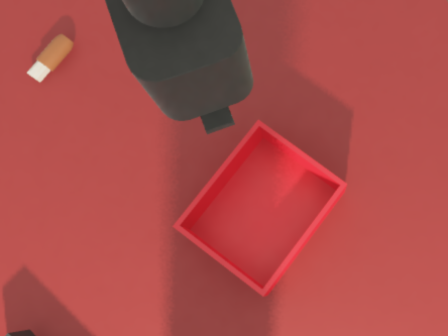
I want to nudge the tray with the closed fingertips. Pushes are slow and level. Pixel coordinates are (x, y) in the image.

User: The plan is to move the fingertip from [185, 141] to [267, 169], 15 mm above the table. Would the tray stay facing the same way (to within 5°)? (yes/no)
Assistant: no
